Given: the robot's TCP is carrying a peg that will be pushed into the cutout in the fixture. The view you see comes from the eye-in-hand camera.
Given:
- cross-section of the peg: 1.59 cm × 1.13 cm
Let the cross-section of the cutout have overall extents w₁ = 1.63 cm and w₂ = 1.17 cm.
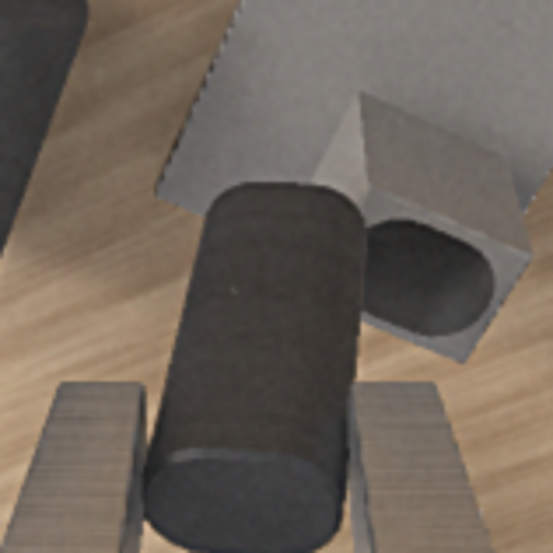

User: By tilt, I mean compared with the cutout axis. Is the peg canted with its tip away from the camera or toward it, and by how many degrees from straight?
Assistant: Tip toward the camera, 5°
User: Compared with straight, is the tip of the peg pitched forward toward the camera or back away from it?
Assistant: The tip is pitched forward toward the camera.
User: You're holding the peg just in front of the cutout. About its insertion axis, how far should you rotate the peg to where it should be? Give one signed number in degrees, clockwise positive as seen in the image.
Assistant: +25°
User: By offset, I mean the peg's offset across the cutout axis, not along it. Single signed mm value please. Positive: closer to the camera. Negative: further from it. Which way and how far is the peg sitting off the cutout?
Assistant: 9.4
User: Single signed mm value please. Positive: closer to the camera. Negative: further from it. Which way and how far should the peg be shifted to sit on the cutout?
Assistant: -9.4
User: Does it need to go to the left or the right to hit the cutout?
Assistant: right
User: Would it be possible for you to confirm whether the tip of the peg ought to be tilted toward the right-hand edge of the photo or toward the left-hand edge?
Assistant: It ought to be tilted toward the left-hand edge.
